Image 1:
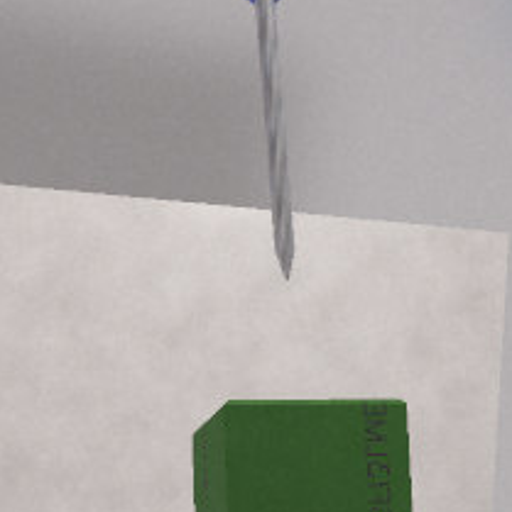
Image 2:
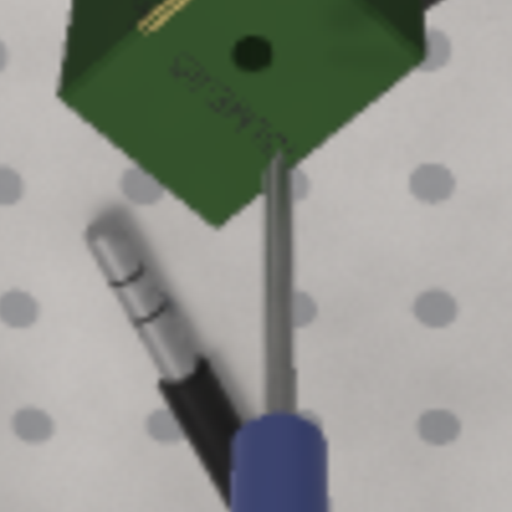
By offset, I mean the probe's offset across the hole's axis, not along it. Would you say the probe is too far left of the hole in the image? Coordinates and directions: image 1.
Yes
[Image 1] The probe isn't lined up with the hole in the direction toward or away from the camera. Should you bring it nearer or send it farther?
Farther
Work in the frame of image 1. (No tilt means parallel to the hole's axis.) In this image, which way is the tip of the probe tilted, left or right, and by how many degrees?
Right, 2.1 degrees
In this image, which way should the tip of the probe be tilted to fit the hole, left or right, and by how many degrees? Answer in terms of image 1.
Left, 2.1 degrees
